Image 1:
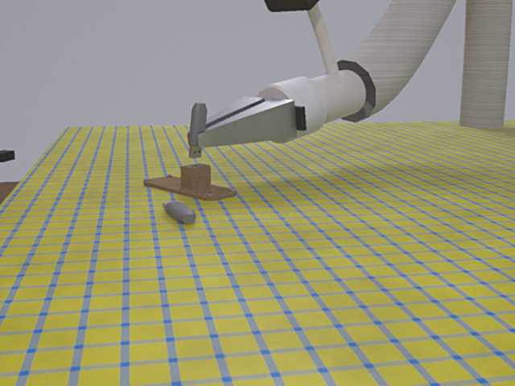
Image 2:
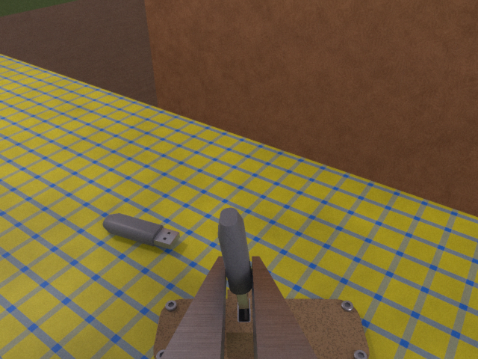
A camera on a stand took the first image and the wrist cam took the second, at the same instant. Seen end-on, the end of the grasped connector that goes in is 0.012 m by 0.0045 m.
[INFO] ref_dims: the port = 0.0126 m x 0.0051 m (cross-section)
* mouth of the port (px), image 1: (195, 165)
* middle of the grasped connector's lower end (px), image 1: (194, 157)
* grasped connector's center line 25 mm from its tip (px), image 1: (197, 130)
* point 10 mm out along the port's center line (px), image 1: (195, 155)
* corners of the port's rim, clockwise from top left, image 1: (188, 166), (198, 164), (202, 165), (192, 166)
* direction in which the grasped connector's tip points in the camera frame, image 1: [-0.12, 0.96, 0.27]
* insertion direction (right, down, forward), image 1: [-0.01, 0.98, 0.22]
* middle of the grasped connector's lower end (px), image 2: (243, 297)
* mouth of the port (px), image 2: (244, 309)
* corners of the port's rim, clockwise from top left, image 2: (238, 298), (249, 298), (249, 321), (238, 321)
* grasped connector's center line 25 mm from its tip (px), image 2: (237, 261)
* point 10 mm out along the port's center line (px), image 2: (244, 295)
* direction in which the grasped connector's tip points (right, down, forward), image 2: [0.12, 0.78, 0.61]
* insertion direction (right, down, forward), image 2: [0.00, 0.81, 0.58]
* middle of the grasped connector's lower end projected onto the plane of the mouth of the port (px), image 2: (243, 308)
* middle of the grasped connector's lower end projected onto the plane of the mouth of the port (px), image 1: (195, 165)
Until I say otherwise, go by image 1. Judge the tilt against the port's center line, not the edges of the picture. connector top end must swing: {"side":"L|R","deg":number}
{"side":"L","deg":6.3}
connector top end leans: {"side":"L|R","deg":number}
{"side":"R","deg":6.3}
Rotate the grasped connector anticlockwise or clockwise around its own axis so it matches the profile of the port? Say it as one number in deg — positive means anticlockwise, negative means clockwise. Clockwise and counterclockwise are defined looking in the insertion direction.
-0.1
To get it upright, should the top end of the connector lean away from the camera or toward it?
away
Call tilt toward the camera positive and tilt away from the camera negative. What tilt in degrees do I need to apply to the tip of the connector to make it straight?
+3.8°
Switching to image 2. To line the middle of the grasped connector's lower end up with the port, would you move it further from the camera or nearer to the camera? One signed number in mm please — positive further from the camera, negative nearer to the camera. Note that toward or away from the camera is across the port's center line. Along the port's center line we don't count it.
-1
